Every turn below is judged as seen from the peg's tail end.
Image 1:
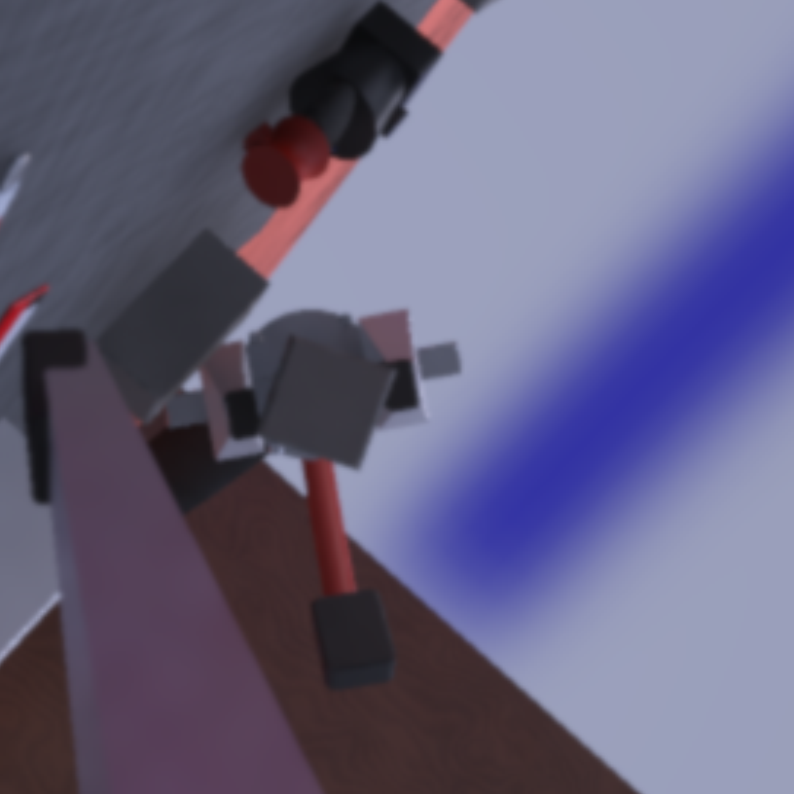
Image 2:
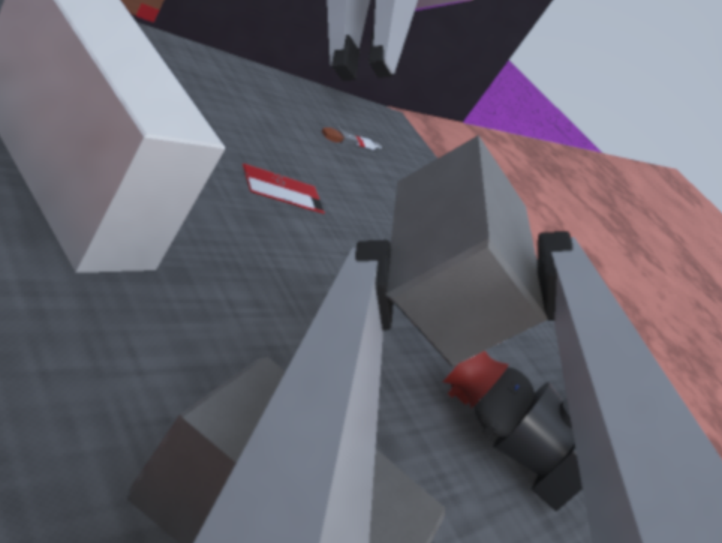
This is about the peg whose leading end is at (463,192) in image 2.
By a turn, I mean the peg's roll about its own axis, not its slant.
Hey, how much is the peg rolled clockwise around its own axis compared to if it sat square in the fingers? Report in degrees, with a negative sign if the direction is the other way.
-30
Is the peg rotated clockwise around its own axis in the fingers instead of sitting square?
No
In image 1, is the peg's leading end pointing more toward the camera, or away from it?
Toward
